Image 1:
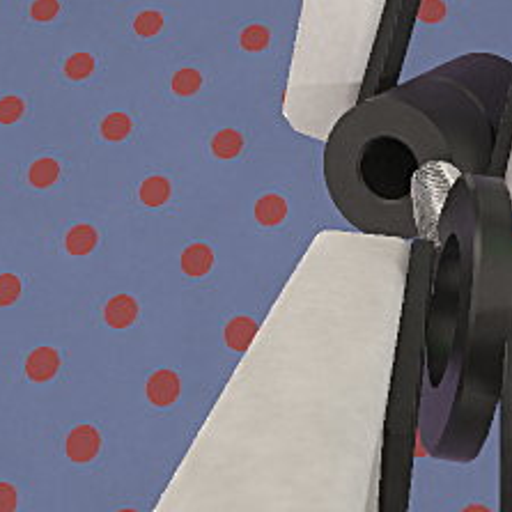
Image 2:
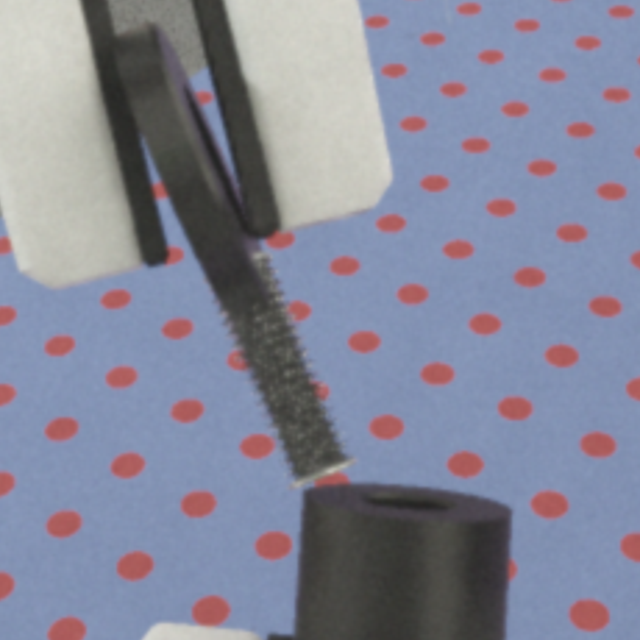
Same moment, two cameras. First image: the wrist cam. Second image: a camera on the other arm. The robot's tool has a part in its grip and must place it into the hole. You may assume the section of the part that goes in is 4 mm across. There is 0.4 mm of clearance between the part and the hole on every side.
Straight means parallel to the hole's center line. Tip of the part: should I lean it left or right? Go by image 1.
Right.
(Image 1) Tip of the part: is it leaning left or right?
Left.
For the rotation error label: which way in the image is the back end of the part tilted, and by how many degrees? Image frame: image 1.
Right, 25°
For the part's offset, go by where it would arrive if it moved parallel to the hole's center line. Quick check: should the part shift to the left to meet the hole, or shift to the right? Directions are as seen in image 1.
It should shift to the left.
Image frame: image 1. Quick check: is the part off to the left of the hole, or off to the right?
It's off to the right.
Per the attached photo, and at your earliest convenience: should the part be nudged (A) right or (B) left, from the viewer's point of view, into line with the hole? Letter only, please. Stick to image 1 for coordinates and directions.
B
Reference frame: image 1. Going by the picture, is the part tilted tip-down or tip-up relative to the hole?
tip-up
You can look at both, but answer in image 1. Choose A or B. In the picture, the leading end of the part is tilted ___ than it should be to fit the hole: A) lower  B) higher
B
